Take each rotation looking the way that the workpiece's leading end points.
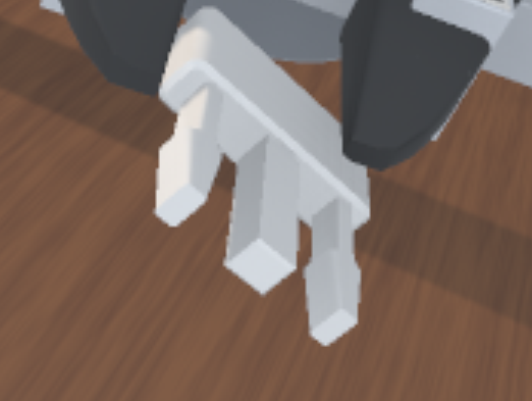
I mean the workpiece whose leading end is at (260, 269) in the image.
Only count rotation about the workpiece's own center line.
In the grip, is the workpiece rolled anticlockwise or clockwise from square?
anticlockwise

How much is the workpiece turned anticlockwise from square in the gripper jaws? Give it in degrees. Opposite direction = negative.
25.6

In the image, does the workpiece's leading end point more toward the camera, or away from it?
toward
